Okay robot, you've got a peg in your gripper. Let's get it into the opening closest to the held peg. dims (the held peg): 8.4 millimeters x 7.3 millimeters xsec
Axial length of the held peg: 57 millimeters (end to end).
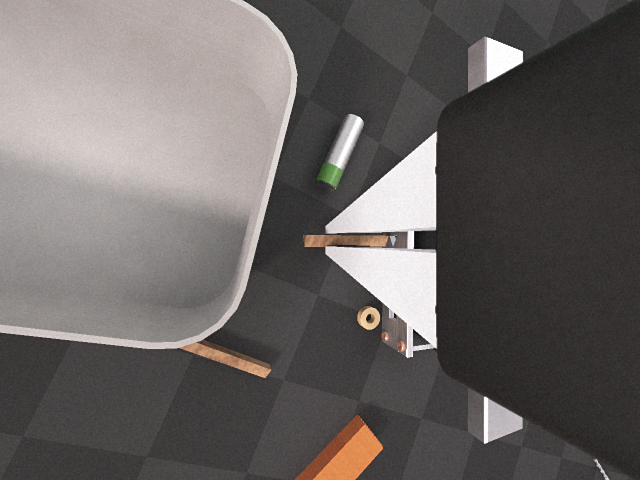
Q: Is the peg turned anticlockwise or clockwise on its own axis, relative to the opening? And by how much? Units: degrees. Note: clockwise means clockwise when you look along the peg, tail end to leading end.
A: Unclear from this view: somewhere between 23° clockwise and 11° anticlockwise. I'd look again from closer, or from another side.

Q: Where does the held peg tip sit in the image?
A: [385, 239]

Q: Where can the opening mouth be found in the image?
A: [393, 239]

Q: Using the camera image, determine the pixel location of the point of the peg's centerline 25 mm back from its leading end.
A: [351, 239]

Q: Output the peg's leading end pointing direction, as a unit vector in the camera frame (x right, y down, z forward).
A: [0.95, 0.00, 0.32]

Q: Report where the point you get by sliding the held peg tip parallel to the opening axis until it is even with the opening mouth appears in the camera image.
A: [393, 239]

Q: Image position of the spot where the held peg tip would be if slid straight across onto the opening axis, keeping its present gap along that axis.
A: [385, 239]

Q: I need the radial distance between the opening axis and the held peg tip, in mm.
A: 0.0
